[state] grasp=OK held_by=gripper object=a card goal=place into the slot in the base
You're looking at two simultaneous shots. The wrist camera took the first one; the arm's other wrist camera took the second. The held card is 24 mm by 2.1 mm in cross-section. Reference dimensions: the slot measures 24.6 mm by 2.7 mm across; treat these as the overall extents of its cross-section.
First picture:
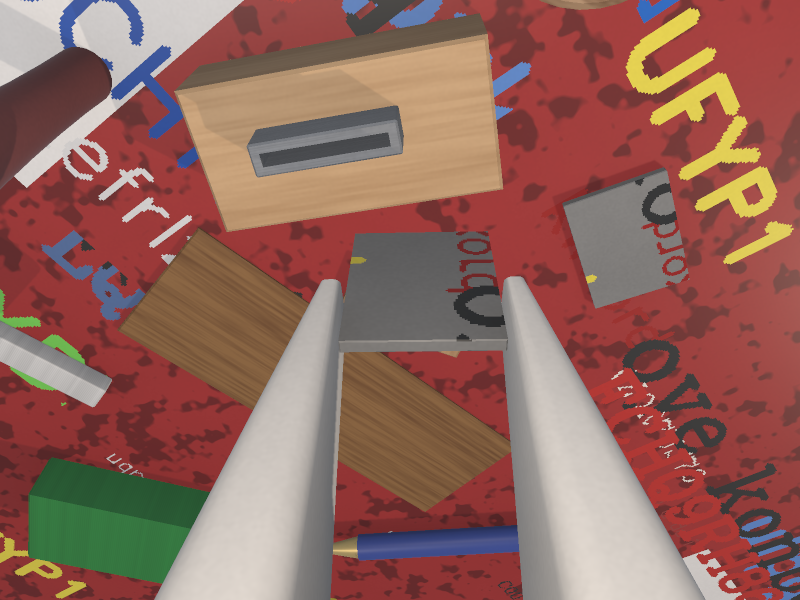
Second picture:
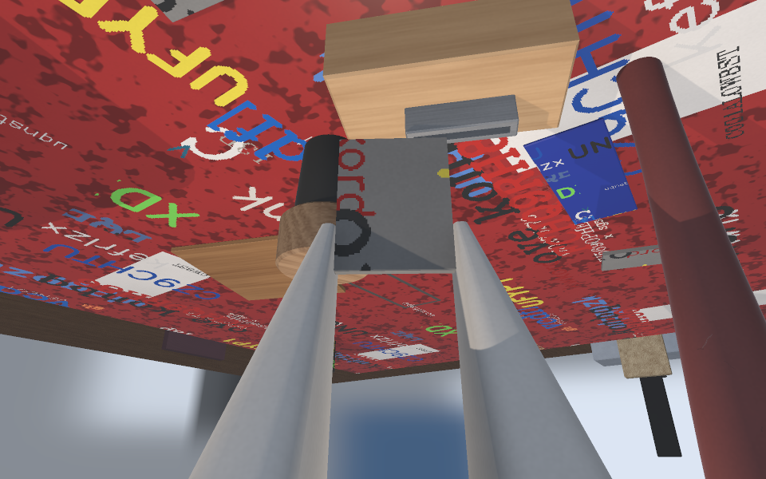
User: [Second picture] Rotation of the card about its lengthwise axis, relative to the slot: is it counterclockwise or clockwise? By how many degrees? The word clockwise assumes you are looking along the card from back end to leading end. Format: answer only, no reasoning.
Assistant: clockwise, 9°
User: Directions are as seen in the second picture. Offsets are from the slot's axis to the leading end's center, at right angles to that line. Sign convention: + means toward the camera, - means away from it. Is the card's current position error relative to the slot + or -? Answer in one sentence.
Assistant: The error is +.
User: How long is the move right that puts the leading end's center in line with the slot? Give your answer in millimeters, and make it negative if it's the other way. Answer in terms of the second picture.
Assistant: 16.5
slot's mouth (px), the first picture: (324,150)
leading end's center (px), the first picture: (421,236)
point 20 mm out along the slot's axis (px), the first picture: (310,197)
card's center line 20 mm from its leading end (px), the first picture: (422,298)
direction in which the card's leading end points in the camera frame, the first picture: [0.02, -0.57, 0.82]
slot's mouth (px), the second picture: (461,135)
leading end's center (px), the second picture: (392,140)
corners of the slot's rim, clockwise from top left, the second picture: (413,137), (510,126), (509,132), (414,143)
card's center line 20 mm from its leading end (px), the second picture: (394,218)
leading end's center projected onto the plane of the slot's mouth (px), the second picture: (392,103)
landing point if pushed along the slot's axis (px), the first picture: (421,209)
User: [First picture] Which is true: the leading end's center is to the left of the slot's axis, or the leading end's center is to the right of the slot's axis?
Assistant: right
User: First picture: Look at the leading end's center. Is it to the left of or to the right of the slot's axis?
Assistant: right
